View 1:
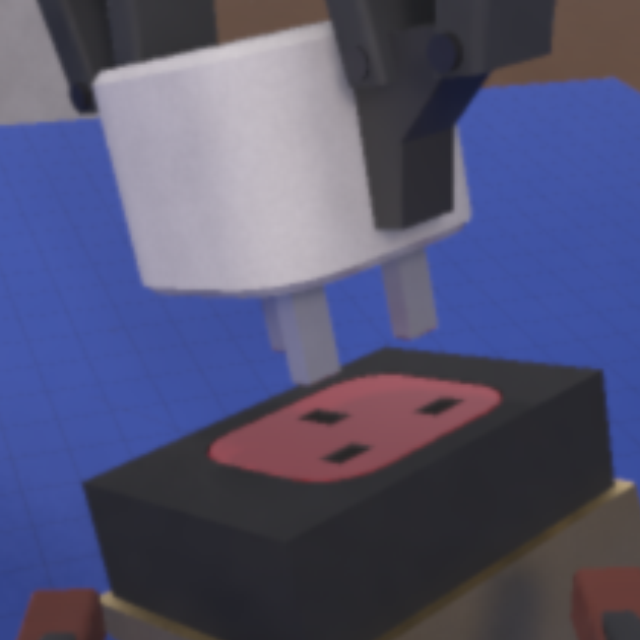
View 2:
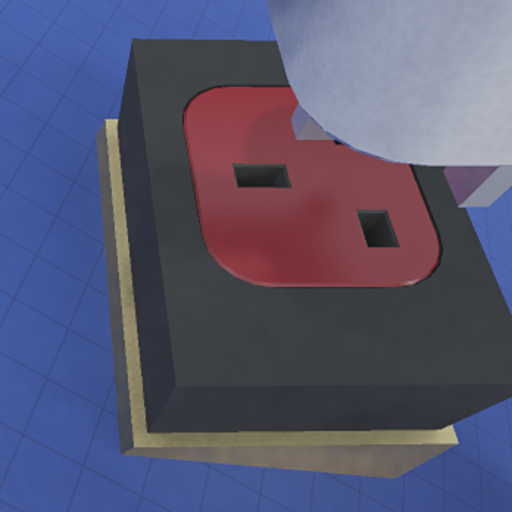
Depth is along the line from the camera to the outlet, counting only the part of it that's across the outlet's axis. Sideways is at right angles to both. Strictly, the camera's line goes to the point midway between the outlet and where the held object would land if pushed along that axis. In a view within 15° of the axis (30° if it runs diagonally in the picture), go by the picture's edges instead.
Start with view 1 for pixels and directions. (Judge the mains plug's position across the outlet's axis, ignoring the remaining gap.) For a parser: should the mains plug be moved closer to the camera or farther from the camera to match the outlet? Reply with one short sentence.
It should be moved farther from the camera.
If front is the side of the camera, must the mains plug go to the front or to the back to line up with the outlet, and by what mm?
To the back, 4.9 mm.
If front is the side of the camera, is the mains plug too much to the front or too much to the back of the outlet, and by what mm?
Too much to the front, 4.9 mm.
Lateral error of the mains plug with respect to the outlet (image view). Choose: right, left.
Left
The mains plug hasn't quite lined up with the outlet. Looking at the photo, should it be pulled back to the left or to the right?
It should be pulled back to the right.
